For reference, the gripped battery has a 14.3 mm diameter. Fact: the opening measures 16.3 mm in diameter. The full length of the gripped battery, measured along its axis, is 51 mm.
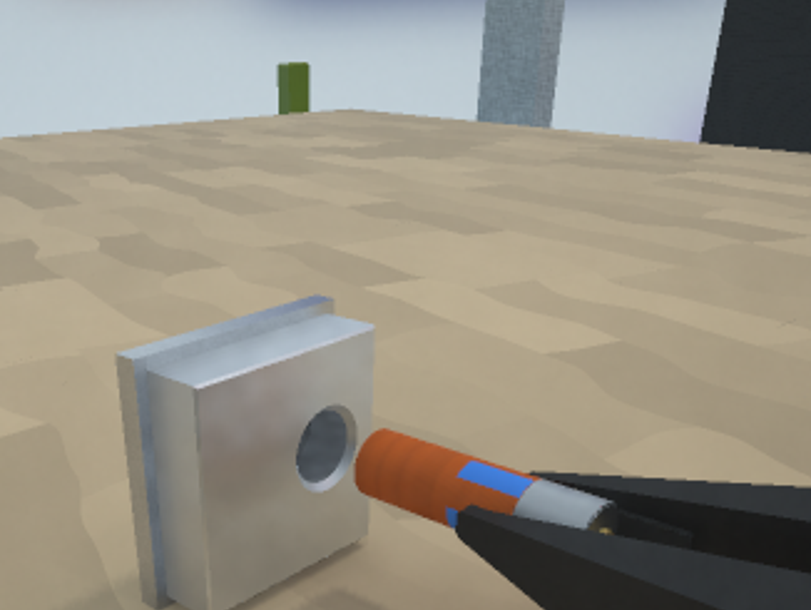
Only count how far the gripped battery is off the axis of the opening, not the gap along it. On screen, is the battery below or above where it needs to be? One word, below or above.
above
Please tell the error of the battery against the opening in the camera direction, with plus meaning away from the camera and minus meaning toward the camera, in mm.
+1.5 mm
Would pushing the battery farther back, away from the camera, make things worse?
Yes
